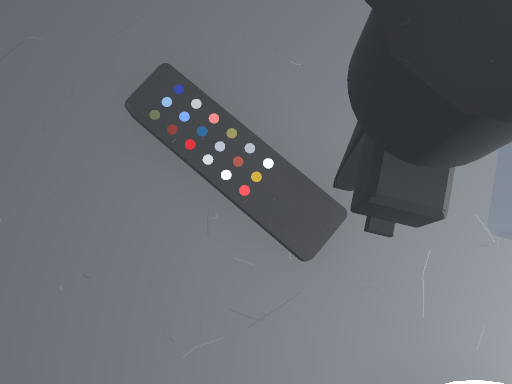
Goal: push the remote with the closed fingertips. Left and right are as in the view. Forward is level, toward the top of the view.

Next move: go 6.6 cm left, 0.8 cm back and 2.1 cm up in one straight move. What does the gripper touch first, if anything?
The remote
